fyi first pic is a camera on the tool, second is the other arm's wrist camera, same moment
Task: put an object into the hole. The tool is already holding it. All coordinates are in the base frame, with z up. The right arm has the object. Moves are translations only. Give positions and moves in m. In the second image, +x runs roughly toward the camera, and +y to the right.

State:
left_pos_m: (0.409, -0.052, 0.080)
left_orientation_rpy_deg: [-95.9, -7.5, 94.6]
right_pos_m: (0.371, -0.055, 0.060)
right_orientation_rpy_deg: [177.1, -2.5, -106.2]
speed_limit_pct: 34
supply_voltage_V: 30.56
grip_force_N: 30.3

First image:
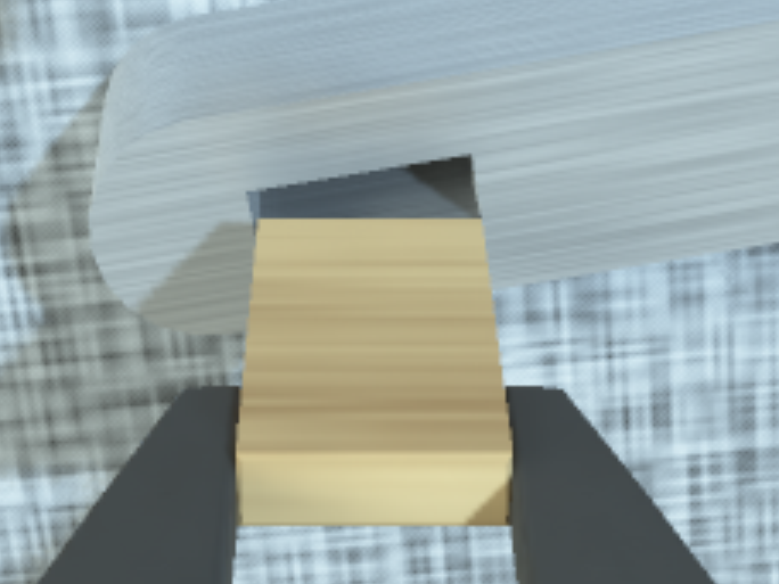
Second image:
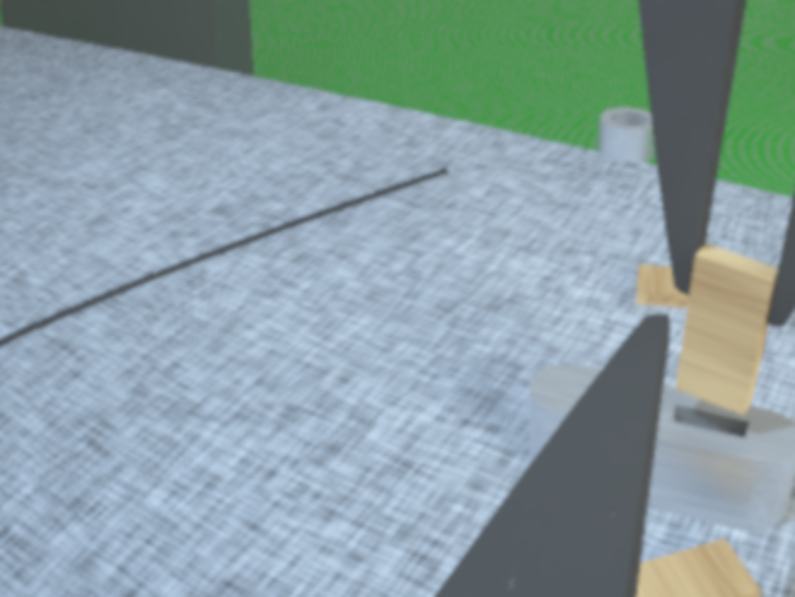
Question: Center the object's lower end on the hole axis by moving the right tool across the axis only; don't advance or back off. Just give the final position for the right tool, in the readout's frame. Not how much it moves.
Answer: (0.371, -0.055, 0.060)
